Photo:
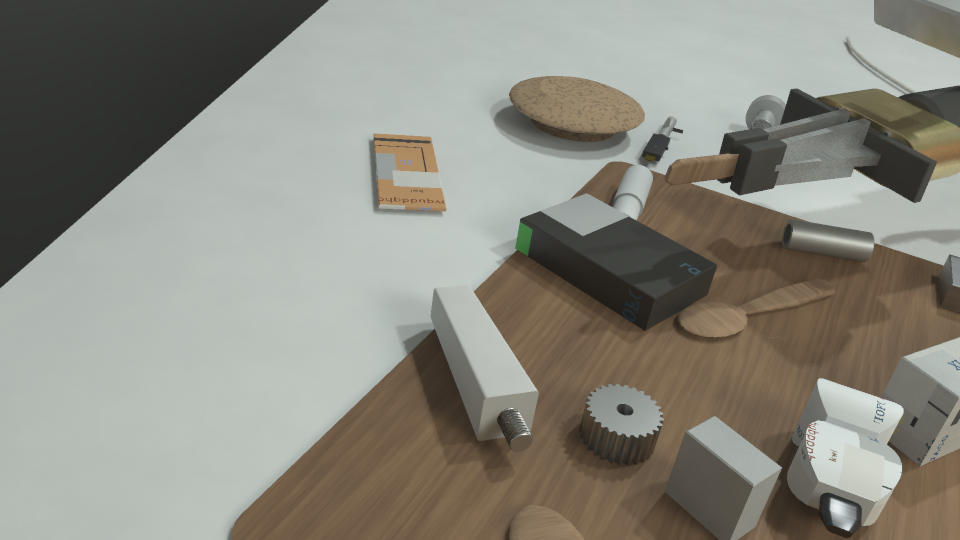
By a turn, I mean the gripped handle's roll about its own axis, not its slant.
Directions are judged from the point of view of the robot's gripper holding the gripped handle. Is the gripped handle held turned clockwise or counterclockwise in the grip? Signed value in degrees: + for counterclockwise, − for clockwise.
8
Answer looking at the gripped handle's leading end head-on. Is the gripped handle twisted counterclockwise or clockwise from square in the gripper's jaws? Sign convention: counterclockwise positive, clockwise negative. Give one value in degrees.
-8
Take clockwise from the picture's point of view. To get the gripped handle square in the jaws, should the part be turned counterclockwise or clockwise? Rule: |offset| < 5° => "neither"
counterclockwise
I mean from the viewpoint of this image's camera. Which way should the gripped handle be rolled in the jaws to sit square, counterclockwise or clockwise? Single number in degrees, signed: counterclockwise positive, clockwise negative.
8
